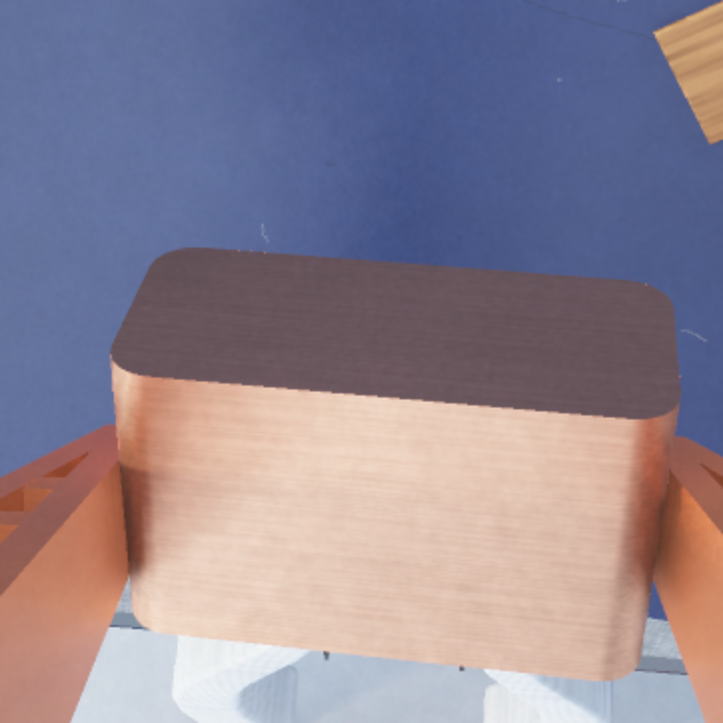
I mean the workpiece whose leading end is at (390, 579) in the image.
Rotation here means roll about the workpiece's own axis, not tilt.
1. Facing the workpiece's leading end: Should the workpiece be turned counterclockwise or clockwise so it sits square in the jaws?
clockwise
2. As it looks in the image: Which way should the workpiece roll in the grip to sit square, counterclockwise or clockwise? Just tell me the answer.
counterclockwise
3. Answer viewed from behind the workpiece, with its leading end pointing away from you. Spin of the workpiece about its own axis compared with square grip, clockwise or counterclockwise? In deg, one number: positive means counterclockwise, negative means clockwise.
-6
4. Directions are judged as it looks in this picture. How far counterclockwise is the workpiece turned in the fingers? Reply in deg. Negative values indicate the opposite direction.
-6
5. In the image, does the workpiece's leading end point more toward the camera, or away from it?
away
